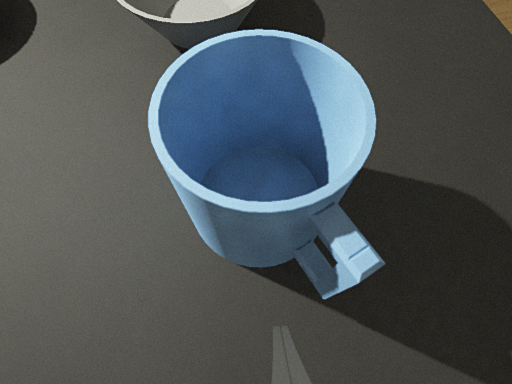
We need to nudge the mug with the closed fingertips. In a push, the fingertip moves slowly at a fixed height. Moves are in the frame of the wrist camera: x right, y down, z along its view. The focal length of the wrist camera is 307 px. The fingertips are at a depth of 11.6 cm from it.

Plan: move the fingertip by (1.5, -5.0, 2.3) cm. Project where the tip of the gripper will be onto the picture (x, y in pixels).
(307, 203)

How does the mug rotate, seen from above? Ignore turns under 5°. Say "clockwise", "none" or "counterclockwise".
counterclockwise
